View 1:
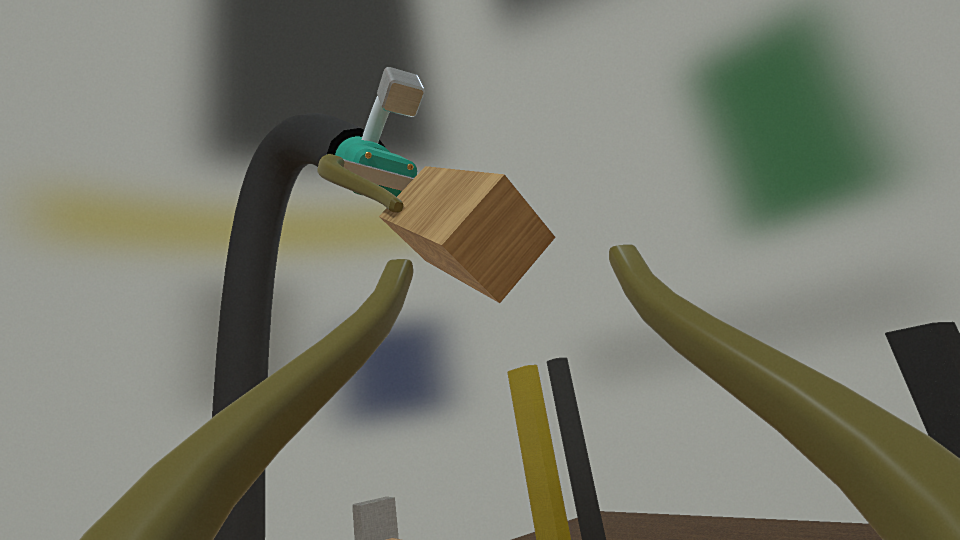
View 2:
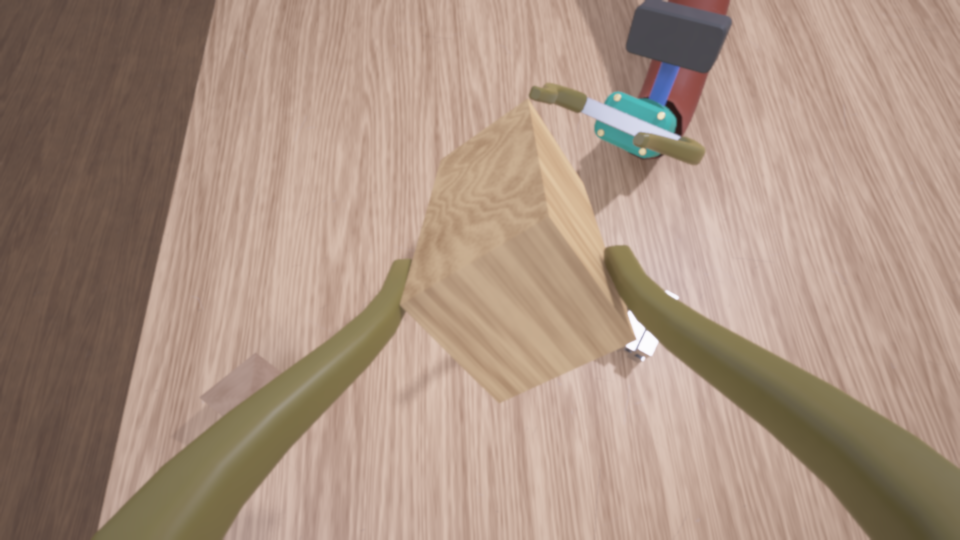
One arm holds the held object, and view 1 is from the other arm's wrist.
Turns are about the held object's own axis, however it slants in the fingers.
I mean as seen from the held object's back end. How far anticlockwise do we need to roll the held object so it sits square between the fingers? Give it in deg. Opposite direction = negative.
-31
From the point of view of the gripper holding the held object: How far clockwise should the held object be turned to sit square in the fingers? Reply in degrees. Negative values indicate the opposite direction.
31
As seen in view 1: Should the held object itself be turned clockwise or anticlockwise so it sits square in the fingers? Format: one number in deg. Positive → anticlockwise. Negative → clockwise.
31
